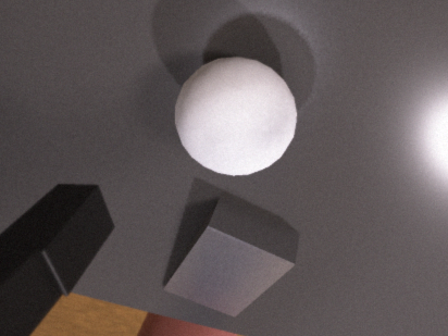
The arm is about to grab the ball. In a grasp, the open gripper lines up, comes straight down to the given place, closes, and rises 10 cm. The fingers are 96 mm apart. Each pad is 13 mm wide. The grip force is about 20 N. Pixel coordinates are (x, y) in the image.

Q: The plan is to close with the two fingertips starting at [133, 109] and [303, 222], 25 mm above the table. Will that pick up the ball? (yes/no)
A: no
